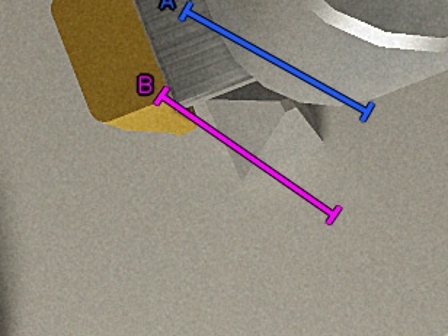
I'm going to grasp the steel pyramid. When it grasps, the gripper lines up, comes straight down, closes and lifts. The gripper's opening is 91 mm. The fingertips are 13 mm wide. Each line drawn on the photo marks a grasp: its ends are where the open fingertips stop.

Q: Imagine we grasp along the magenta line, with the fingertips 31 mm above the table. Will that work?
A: No
